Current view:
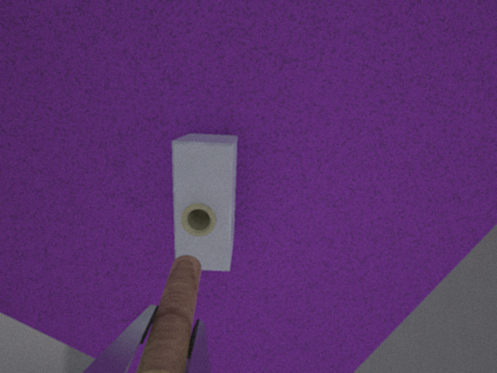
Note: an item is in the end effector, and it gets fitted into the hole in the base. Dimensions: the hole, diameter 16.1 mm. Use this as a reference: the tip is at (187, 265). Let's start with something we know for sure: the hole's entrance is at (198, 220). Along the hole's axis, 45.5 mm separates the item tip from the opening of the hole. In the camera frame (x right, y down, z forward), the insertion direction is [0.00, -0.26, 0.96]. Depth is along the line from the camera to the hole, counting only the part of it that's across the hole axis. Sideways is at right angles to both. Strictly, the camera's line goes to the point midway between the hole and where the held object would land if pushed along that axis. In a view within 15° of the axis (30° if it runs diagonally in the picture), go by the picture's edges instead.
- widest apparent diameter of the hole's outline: 23 px
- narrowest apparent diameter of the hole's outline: 21 px
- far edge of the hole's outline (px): (194, 230)
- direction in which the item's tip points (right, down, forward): [-0.06, -0.33, 0.94]
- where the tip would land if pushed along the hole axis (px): (201, 230)
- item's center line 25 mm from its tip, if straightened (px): (175, 295)
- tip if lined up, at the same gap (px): (183, 253)

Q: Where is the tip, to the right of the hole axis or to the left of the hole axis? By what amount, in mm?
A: right, 4.4 mm

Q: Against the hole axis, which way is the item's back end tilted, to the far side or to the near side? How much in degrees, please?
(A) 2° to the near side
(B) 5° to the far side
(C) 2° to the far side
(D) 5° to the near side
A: C

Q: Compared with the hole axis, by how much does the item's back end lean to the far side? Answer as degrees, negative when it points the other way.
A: 2

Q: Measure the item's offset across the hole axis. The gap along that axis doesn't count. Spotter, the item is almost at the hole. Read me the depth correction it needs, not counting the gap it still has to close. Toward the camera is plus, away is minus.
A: +6.0 mm

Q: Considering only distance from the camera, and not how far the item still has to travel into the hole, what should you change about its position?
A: Move it closer to the camera
